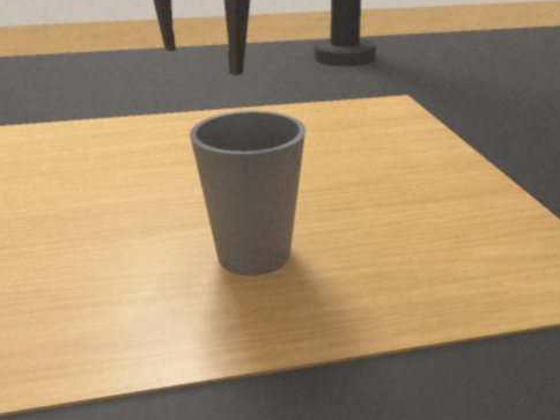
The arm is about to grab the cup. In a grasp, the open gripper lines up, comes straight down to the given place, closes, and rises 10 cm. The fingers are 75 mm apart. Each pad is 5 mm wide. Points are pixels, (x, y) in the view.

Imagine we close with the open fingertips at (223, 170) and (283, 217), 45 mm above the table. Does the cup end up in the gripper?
Yes.
